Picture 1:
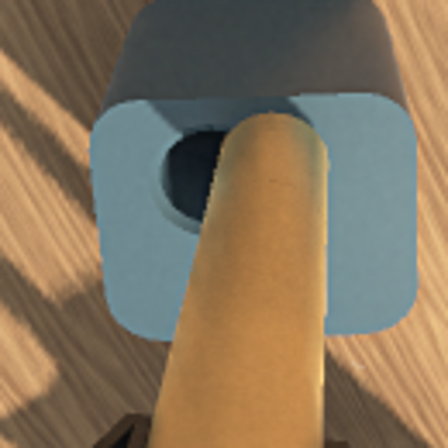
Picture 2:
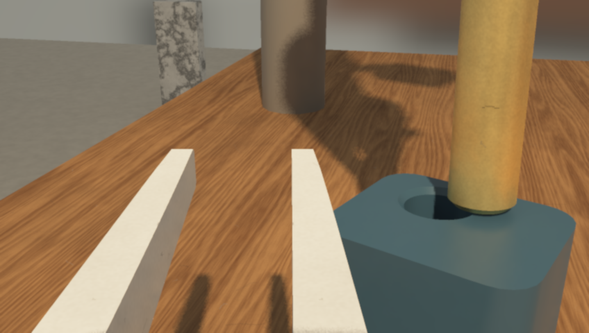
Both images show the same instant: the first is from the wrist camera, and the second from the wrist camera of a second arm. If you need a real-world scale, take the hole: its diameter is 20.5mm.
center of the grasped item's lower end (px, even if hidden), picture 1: [274, 158]
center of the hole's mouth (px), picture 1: [212, 182]
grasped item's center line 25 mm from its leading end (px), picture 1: [266, 215]
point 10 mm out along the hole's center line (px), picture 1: [209, 206]
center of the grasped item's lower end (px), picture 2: [480, 204]
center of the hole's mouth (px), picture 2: [437, 202]
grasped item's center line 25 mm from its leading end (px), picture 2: [488, 125]
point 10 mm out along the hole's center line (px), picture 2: [440, 172]
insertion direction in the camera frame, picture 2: [0.01, 0.93, 0.37]
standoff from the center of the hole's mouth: 0.0007 m
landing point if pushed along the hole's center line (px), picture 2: [480, 206]
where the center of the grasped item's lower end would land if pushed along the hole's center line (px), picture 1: [274, 156]
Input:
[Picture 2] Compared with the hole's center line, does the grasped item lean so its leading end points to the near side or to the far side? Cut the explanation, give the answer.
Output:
near side
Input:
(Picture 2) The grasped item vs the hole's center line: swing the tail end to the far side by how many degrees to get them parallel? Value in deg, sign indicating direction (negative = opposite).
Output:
-4
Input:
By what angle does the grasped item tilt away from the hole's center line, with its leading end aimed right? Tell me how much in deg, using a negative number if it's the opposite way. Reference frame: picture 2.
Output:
2
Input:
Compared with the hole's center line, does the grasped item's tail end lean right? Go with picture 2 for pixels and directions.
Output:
no
